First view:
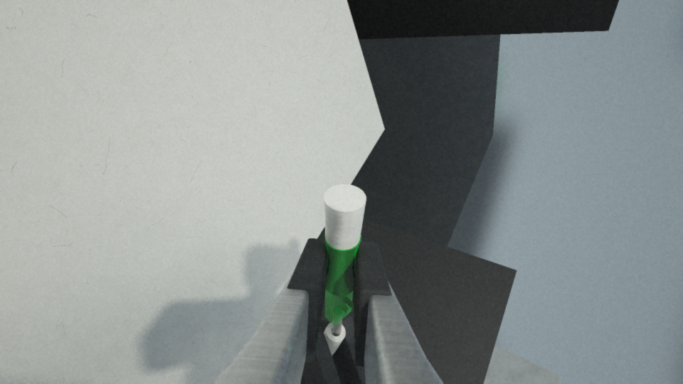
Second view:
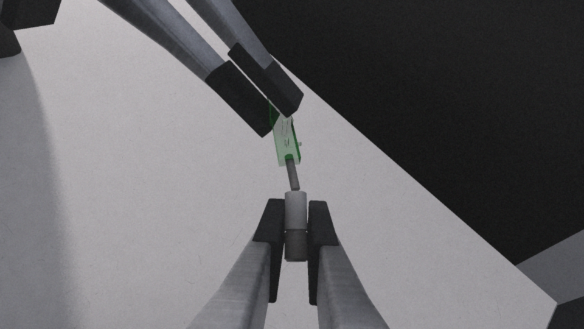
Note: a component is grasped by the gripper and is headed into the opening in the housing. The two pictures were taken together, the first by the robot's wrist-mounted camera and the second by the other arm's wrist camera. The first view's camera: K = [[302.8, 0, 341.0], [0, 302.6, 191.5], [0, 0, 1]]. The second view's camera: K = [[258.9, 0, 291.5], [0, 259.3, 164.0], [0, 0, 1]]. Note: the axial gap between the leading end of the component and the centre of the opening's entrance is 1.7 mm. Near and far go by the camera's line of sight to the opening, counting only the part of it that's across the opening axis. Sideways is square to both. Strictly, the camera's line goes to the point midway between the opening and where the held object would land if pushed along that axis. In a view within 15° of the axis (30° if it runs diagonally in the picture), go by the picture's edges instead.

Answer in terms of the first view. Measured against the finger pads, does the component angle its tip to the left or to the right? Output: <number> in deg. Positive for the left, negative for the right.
-0.2
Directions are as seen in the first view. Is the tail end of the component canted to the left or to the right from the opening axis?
Left
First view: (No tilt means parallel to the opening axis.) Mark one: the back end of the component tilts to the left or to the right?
left
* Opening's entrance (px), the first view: (335, 331)
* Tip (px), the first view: (337, 329)
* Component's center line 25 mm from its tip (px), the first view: (339, 298)
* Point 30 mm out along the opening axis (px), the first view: (357, 295)
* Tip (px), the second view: (295, 189)
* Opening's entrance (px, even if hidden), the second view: (295, 193)
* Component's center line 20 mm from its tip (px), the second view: (287, 149)
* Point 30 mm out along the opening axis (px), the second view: (294, 127)
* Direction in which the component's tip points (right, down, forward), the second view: [0.18, 0.84, -0.52]
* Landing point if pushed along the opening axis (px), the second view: (295, 193)
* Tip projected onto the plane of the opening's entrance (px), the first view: (336, 331)
